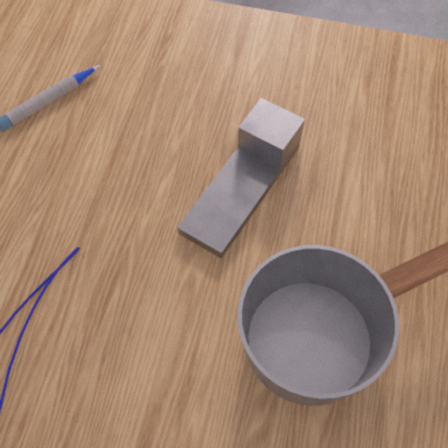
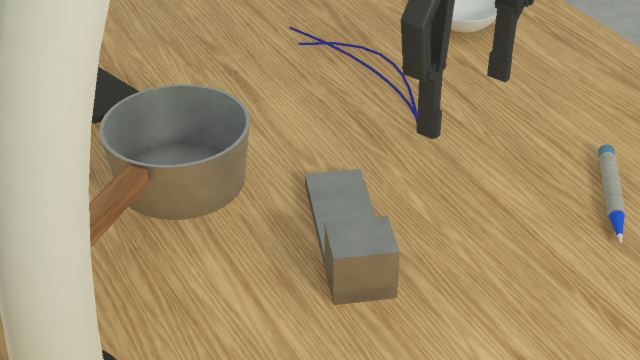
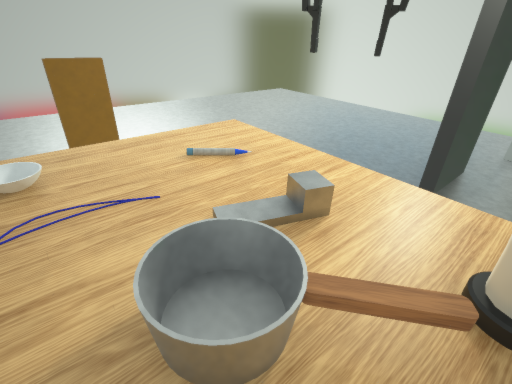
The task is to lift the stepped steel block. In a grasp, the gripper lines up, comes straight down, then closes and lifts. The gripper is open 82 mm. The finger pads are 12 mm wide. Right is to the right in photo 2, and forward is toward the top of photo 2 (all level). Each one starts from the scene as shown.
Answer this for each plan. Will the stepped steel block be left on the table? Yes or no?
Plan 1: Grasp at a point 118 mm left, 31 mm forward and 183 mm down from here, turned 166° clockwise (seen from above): Yes
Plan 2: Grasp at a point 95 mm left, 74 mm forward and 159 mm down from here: Yes
